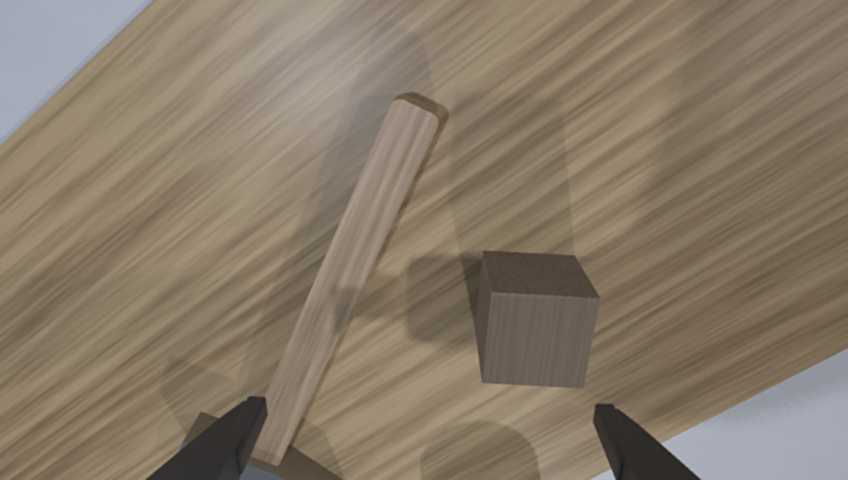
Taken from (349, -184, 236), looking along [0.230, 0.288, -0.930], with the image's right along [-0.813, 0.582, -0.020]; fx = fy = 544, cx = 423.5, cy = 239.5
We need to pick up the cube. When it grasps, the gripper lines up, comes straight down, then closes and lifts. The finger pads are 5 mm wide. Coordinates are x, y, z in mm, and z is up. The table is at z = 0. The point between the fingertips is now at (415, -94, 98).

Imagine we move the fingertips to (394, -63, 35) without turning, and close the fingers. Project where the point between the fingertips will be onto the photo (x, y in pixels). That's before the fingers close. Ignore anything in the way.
(512, 339)

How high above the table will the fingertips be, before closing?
35 mm

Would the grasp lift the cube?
Yes.

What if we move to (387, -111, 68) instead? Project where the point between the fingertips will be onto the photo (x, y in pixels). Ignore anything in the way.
(468, 282)

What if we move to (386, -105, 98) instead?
(487, 338)

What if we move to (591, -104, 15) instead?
(146, 447)

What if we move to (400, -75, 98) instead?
(503, 430)
